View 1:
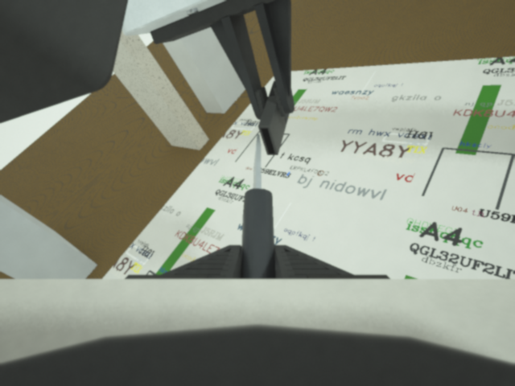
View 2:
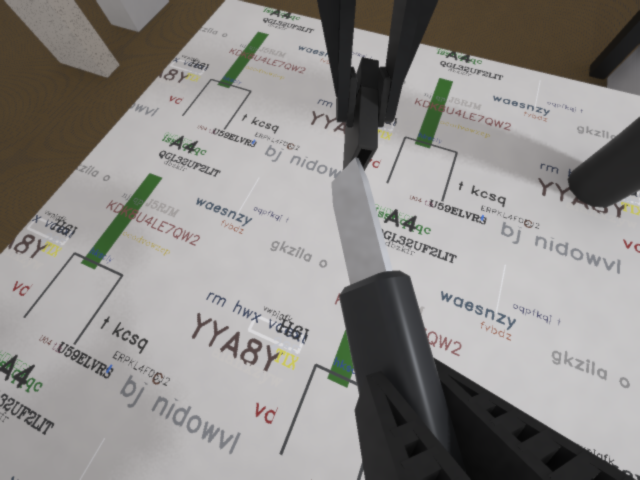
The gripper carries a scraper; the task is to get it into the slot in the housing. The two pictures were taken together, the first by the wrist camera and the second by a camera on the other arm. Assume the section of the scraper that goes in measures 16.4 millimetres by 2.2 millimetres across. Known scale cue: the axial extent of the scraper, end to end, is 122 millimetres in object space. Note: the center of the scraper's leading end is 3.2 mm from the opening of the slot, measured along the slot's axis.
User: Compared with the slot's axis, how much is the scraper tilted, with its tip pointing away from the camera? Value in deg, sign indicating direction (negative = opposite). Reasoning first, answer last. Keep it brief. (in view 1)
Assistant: If it were straight, the scraper would be seen about 50° from end-on
It's seen about 43° from end-on
Its tail end leans 50 - 43 = 7° closer to the camera, so its tip points farther from the camera
=> 7

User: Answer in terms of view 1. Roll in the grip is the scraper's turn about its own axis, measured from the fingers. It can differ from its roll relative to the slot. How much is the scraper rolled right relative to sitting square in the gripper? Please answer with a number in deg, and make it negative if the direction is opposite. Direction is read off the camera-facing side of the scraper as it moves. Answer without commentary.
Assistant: 5

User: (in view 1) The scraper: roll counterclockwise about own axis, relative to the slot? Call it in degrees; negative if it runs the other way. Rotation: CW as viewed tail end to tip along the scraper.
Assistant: -19
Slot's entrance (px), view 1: (268, 141)
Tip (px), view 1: (257, 145)
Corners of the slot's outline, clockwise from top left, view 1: (260, 128), (267, 128), (275, 154), (268, 154)
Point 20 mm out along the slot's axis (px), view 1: (258, 173)
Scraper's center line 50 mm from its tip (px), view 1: (256, 234)
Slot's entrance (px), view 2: (358, 166)
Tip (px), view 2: (343, 170)
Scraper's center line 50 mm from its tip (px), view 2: (384, 337)
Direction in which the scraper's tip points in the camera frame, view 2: [-0.18, -0.93, 0.30]
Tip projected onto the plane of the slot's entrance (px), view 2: (344, 162)
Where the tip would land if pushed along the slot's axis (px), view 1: (258, 140)

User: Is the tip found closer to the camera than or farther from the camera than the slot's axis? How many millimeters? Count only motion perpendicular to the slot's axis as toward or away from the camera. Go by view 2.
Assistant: Closer, 2.0 mm

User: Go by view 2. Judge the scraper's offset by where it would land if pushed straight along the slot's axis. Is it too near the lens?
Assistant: Yes
